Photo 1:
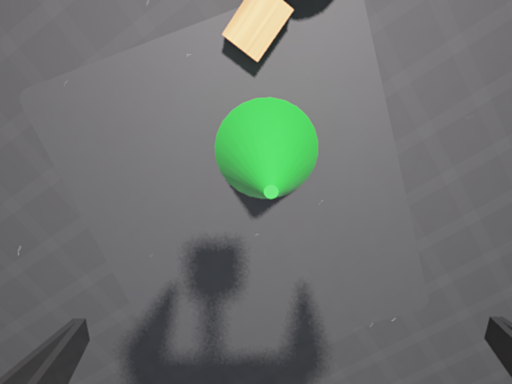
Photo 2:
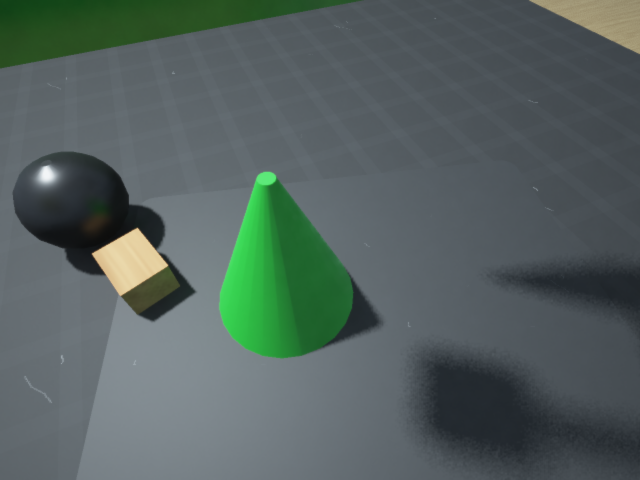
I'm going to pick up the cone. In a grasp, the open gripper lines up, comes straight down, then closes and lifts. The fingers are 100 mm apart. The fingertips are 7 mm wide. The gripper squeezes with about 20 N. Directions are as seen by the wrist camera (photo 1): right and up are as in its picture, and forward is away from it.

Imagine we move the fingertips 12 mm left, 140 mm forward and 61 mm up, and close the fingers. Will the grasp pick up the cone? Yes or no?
No

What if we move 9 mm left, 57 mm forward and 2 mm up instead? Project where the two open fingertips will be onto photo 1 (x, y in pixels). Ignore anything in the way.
[128, 272] and [376, 271]

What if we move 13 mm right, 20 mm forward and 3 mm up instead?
[160, 295] and [487, 293]
